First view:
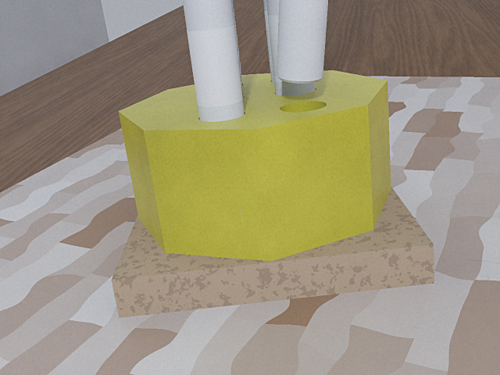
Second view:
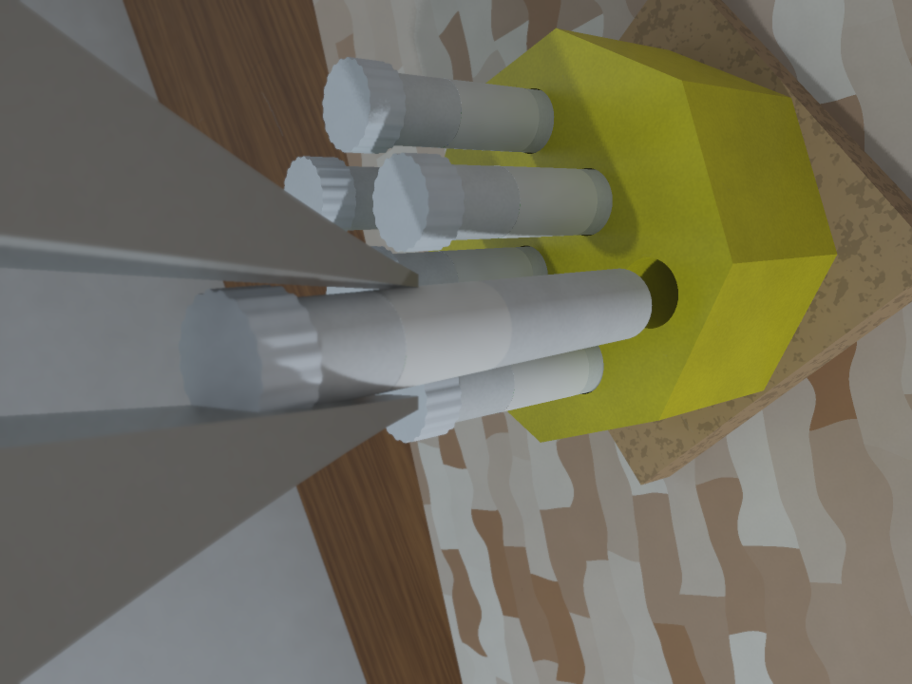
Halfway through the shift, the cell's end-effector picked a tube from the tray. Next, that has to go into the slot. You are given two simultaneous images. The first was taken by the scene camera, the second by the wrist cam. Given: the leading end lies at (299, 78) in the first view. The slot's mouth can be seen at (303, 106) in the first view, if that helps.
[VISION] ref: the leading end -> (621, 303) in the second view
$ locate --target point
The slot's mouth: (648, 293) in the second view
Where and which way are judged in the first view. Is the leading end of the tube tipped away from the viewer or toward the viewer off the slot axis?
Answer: Away

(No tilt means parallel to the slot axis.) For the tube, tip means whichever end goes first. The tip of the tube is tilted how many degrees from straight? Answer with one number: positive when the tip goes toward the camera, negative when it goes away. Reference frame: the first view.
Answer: -4.8°

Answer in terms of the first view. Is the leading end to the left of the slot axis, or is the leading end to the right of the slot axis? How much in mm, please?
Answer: 0 mm
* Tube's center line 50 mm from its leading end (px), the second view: (485, 324)
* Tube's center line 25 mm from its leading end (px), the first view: (303, 6)
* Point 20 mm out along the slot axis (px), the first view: (298, 51)

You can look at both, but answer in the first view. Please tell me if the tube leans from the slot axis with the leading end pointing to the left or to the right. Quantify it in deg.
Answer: Left, 7.7 deg

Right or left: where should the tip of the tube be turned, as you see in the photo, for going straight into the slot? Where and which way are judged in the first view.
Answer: right
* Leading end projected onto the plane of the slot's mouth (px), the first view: (301, 107)
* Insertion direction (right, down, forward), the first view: [0.11, 0.93, 0.34]

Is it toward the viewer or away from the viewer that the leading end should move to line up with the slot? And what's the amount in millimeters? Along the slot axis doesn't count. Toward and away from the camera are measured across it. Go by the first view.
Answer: Away, 2 mm

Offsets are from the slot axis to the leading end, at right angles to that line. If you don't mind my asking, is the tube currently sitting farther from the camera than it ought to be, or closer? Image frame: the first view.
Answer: closer
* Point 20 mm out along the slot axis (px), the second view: (593, 299)
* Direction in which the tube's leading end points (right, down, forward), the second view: [0.67, -0.11, 0.74]
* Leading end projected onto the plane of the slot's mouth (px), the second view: (650, 300)
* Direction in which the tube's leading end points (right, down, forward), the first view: [-0.02, 0.91, 0.42]
